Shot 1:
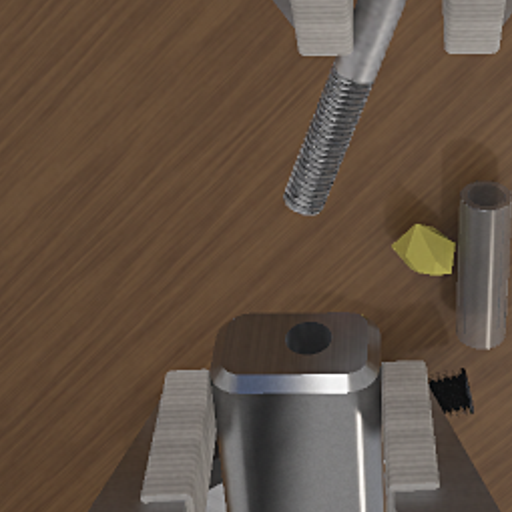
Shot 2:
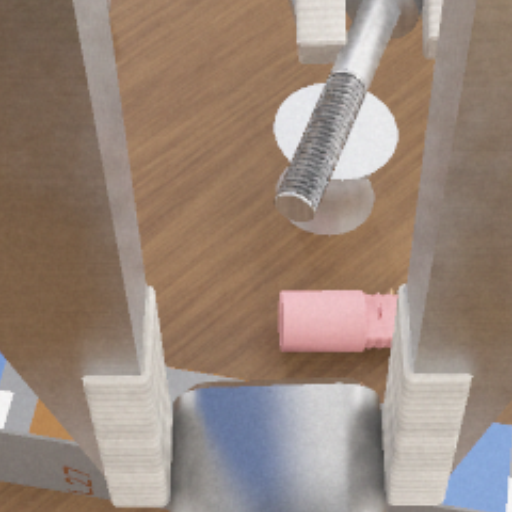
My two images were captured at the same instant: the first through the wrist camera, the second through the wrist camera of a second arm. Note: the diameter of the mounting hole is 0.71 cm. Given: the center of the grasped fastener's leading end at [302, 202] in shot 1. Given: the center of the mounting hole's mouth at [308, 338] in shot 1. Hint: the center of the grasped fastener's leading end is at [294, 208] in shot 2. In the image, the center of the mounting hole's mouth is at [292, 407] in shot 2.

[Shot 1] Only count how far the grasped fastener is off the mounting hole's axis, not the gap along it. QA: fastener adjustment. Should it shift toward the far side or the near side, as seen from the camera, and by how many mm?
Far side, 3.4 mm
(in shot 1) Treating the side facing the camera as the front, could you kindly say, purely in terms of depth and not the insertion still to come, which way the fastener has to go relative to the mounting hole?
Toward the back
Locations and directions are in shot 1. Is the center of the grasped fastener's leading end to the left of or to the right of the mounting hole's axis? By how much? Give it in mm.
0.4 mm right
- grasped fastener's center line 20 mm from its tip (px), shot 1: [348, 85]
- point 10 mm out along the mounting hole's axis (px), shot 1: [305, 287]
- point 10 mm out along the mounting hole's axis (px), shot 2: [291, 339]
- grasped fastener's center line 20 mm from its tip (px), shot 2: [341, 98]
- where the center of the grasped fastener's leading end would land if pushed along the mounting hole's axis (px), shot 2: [297, 395]
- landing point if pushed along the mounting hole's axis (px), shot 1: [312, 353]
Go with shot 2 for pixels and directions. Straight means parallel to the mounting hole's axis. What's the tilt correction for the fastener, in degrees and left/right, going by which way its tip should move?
20.4° right
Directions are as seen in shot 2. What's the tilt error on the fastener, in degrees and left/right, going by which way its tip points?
20.4° left
